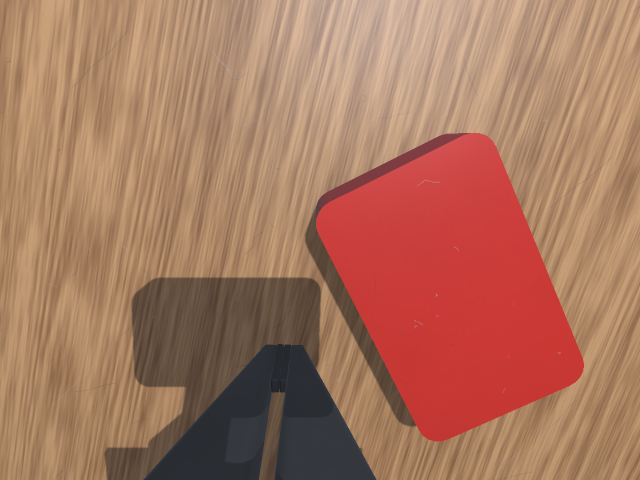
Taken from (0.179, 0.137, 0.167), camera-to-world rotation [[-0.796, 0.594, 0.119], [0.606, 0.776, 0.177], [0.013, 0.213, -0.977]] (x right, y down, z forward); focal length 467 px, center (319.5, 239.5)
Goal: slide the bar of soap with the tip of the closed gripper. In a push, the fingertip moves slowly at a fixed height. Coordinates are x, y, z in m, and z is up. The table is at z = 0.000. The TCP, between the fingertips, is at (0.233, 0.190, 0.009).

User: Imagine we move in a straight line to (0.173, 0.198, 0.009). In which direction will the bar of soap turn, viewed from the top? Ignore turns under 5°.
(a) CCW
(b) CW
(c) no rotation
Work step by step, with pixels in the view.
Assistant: The push goes from (284, 349) to (433, 267).
In the view, it goes mostly right.
The center of mass is at (443, 285). Projected to the push's height, it's at (440, 281).
The push's line passes above the center of mass.
Pushing right, above the center of mass, turns it clockwise.
Answer: b

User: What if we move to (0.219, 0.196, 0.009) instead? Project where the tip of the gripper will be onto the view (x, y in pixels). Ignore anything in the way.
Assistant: (324, 339)

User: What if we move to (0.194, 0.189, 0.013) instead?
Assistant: (371, 286)

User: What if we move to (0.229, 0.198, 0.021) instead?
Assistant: (305, 373)
